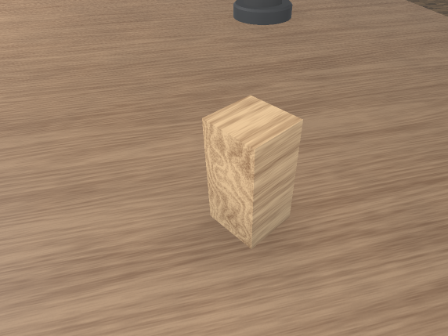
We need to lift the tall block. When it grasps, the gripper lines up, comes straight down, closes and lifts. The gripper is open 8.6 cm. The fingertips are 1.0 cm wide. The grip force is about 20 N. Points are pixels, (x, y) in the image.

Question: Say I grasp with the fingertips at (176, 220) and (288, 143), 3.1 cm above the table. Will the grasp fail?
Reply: No
